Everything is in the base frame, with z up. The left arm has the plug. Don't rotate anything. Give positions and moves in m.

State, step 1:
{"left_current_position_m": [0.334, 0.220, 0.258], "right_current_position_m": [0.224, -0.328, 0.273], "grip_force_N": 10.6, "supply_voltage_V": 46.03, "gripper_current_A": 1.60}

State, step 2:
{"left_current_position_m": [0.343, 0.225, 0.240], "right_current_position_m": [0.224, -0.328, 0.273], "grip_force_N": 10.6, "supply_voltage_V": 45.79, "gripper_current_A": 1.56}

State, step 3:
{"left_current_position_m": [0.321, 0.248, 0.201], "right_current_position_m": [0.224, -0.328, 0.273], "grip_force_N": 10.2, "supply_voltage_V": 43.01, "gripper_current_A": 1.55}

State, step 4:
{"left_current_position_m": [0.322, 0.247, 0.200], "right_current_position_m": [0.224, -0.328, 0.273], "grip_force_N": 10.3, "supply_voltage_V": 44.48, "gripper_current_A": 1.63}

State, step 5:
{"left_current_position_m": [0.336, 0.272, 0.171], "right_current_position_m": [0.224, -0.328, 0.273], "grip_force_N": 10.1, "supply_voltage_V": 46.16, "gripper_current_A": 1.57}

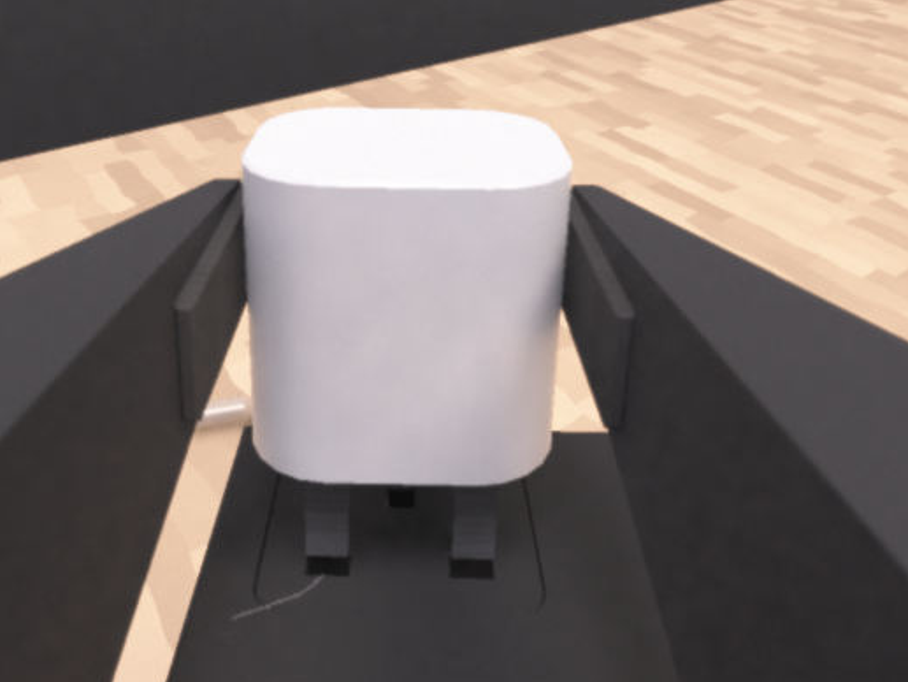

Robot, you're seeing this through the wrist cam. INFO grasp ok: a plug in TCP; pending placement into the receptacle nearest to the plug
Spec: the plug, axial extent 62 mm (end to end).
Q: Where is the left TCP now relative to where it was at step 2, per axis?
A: [-0.007, 0.047, -0.069]
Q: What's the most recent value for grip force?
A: 10.1 N
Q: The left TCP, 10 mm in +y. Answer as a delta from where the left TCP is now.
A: [0.000, 0.010, 0.000]
